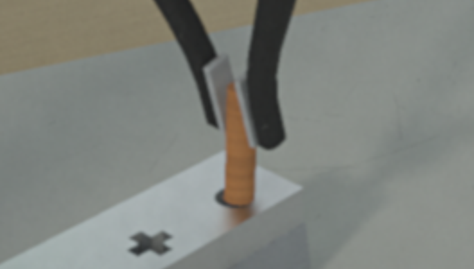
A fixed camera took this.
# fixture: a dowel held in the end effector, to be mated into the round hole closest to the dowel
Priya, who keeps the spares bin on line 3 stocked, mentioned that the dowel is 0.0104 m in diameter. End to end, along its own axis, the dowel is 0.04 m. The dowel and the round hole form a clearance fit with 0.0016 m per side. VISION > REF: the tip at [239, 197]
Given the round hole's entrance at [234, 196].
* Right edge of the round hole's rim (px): [255, 196]
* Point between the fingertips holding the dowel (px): [247, 133]
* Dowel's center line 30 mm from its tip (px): [242, 116]
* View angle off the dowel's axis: 62 deg
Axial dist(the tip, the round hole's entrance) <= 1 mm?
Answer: Yes
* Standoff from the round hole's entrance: 1 mm
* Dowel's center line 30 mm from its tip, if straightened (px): [238, 120]
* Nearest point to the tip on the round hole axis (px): [234, 195]
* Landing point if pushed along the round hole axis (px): [239, 199]
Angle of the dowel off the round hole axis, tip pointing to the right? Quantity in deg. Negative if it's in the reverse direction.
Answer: -3
